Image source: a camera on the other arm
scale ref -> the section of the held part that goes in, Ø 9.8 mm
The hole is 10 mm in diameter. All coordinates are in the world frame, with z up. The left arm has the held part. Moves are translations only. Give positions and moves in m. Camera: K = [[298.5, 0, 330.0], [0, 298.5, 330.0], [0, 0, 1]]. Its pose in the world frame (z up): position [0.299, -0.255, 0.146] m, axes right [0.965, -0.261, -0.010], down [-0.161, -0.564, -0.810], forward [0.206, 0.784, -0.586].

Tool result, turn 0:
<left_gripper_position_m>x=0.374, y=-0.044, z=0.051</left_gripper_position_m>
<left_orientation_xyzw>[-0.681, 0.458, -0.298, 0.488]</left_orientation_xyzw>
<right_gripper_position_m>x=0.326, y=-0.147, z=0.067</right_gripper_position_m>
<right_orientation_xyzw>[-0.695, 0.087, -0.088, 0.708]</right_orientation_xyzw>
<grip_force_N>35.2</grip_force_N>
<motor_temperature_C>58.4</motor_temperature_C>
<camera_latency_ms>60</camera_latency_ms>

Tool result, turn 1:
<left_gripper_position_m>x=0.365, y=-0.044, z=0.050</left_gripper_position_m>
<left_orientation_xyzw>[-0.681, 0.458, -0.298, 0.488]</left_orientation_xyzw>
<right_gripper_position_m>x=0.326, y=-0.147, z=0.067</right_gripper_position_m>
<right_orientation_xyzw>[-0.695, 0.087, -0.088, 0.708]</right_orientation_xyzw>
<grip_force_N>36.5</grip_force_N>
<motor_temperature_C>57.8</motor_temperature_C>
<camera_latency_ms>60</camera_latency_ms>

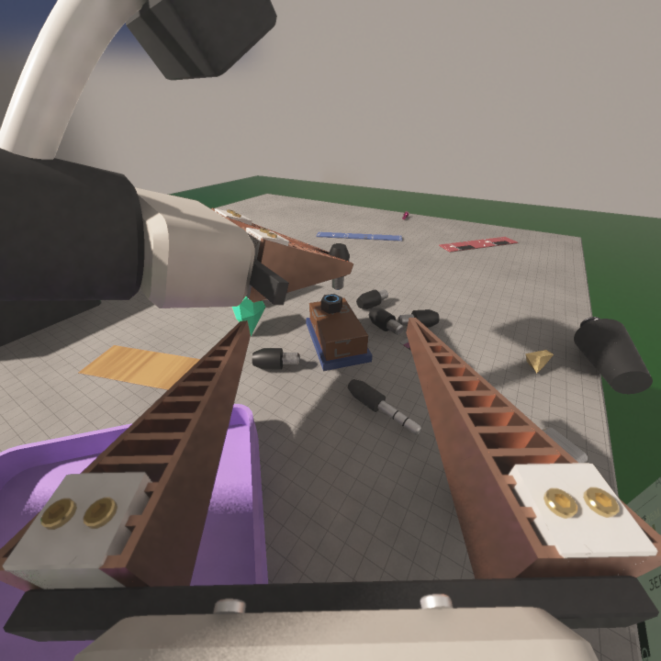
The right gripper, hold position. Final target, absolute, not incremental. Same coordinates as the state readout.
x=0.326, y=-0.147, z=0.067
